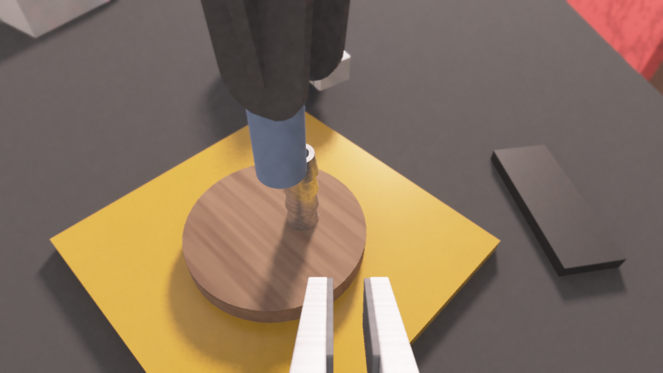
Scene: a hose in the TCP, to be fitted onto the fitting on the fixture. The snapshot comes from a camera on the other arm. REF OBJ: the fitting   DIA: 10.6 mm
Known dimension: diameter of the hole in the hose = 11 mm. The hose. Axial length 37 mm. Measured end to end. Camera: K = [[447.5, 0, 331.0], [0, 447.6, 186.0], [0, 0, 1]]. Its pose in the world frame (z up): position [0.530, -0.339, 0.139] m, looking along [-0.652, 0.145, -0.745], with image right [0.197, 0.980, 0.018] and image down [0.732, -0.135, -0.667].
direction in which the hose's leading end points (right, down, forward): [-0.02, 0.67, 0.74]
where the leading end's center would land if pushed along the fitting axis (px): [281, 171]

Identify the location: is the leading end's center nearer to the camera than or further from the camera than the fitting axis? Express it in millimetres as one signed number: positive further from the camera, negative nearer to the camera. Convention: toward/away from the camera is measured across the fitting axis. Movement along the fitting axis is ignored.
-6.4

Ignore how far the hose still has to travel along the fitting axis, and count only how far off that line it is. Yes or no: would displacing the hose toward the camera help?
No
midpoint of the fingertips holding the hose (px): [285, 93]
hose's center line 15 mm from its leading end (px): [277, 127]
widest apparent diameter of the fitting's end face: 30 px
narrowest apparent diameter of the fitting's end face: 21 px

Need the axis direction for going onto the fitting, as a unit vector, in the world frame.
[0.00, 0.00, -1.00]
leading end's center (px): [281, 170]
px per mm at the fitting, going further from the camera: 2.5

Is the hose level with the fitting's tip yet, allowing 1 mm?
yes
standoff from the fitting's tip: 0.1 mm
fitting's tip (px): [299, 153]

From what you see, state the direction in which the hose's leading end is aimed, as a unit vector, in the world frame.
[0.00, 0.00, -1.00]
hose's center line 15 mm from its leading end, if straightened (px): [277, 127]

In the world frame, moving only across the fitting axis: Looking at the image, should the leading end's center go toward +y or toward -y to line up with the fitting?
+y
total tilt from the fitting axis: 0°
